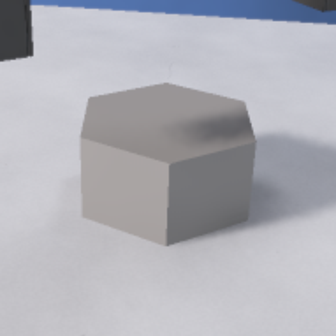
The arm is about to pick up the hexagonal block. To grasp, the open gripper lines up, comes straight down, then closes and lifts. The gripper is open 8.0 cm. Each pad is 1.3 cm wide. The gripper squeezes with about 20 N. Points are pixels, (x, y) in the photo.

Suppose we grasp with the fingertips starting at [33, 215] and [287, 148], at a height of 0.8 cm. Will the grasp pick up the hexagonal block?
Yes
